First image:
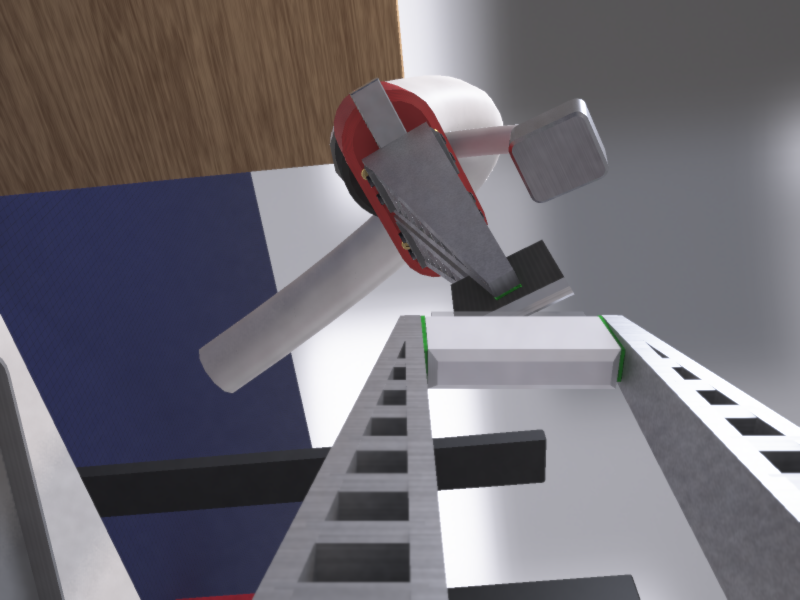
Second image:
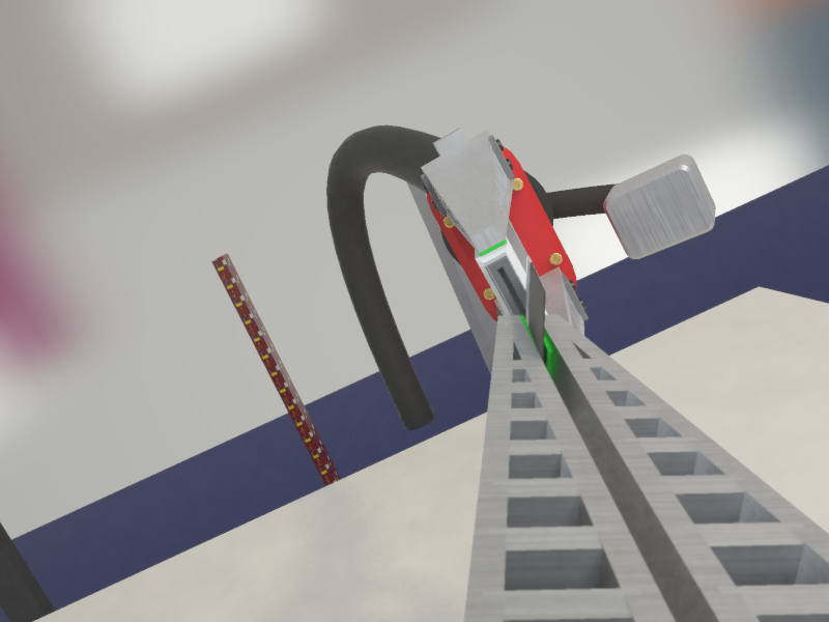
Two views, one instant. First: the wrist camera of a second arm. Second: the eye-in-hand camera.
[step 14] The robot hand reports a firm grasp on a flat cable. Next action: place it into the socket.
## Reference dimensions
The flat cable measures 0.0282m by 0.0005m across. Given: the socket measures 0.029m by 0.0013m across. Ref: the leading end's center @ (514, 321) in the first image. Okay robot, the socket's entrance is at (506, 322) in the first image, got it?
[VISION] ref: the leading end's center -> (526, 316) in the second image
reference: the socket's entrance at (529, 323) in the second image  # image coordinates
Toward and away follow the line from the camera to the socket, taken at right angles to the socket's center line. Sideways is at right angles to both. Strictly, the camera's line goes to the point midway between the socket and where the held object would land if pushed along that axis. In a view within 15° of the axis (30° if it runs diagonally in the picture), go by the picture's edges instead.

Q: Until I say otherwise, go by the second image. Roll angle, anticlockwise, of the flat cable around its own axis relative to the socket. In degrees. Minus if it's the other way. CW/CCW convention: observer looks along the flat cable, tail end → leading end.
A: -29
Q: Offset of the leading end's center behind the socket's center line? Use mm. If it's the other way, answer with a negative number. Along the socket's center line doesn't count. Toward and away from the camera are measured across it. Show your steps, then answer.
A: The second image: leading end at (526, 316), socket at (529, 323)
The first image: leading end at (514, 321), socket at (506, 322)
Let g be the gap along the axis, d the offset away from the second image's camera, and s the offset to the right in the second image
s ≈ -0.2 mm
In the second image it looks -1.8 mm out along the axis: 0.28 g + 0.96 d = -1.8
In the first image it looks -0.4 mm out along the axis: 0.42 g + 0.19 d + 0.89 s = -0.4
Solving: g = 0.4 mm, d = -2.0 mm
Answer: -2.0
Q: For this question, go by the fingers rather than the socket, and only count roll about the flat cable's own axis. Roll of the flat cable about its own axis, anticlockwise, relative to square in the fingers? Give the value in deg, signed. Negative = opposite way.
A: 0
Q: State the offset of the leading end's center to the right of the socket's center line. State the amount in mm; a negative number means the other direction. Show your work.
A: Leading end at (526, 316), socket at (529, 323)
Gap along the axis ≈ 0.5 mm
Pushed straight in, it lands at (526, 316)
Its miss has a component of 1.0 px to the left
Scale that way ≈ 4.41 px/mm
Offset = 1.0 / 4.41 = 0.2 mm
Answer: -0.2
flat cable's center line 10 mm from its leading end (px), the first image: (509, 304)
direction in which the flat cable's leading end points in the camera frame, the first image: [-0.03, 0.36, -0.93]
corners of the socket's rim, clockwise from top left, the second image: (497, 270), (502, 267), (560, 375), (555, 378)
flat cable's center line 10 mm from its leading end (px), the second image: (529, 327)
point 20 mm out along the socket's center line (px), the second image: (538, 350)
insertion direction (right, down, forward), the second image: [0.07, -0.25, 0.97]
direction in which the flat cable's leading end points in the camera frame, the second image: [0.09, -0.22, 0.97]
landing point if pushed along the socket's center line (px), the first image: (515, 322)
